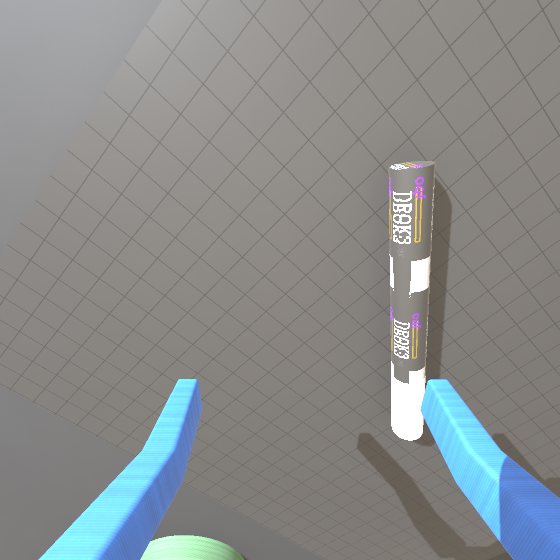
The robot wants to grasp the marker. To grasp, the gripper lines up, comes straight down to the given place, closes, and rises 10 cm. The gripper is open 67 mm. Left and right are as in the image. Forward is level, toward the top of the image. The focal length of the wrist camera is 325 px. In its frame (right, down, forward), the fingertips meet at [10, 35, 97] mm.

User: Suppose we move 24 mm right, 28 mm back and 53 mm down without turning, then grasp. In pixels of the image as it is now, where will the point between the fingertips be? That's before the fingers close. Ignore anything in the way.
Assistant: [349, 356]

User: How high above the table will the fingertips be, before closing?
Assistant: 9 mm

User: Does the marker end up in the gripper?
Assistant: No
